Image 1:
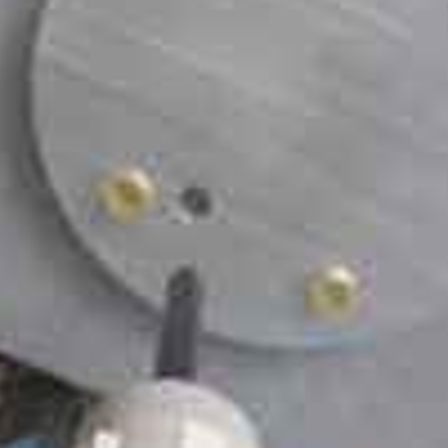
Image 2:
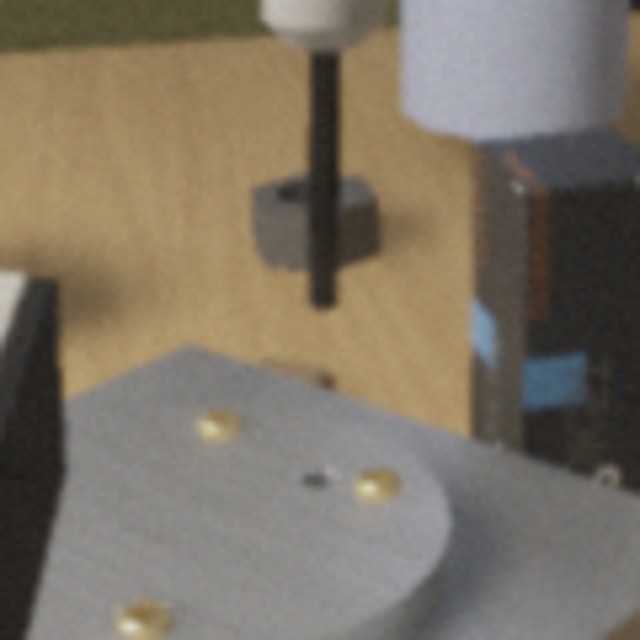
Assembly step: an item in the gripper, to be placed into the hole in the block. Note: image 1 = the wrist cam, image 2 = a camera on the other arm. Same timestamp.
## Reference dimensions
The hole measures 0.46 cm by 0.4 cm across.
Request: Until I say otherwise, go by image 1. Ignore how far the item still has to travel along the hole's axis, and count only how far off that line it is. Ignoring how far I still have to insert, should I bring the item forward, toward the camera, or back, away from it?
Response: I should bring it forward.
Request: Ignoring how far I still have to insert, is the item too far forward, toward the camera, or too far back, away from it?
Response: It's too far back.
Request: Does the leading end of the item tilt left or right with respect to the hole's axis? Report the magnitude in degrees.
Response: right, 1°
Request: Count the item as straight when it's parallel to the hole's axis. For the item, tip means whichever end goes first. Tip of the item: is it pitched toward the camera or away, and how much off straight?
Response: Toward, 2°
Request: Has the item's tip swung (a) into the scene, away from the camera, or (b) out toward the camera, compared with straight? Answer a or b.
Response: b
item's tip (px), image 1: [185, 282]
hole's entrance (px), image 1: [193, 202]
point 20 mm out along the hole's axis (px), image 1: [191, 258]
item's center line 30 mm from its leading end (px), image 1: [170, 427]
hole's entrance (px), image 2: [320, 479]
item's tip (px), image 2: [323, 307]
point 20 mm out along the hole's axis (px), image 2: [316, 336]
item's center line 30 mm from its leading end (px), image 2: [325, 65]
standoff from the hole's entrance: 23 mm
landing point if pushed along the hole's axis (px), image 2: [327, 474]
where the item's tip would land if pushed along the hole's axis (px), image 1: [187, 213]
